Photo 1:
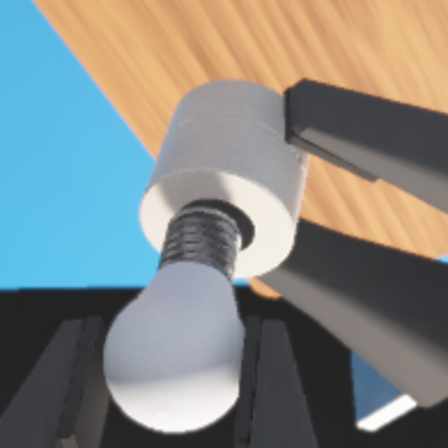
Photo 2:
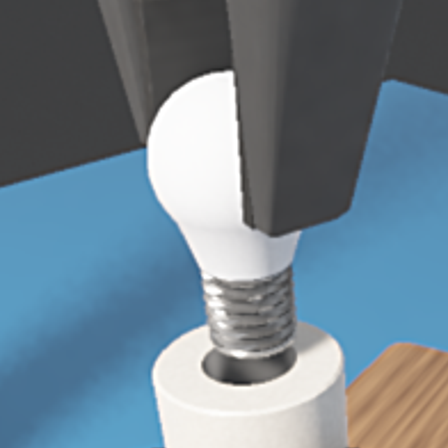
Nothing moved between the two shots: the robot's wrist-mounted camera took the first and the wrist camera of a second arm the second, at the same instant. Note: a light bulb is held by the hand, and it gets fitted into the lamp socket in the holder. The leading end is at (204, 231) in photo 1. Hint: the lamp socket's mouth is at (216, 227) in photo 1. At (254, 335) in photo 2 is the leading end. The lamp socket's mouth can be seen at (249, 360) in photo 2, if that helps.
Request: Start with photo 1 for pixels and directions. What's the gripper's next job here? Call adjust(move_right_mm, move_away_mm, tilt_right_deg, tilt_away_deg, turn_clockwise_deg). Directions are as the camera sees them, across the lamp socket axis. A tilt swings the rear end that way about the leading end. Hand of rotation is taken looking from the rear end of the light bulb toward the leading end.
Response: adjust(1.5, 1.3, -3, 0, 0)
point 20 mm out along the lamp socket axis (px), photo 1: (189, 321)
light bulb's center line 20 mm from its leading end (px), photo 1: (183, 330)
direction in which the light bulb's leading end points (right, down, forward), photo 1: [0.02, -0.73, 0.69]
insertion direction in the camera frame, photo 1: [0.07, -0.71, 0.70]
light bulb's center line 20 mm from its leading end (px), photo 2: (240, 199)
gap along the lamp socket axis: 3 mm
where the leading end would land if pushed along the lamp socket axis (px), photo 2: (256, 353)
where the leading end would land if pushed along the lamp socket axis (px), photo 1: (208, 219)
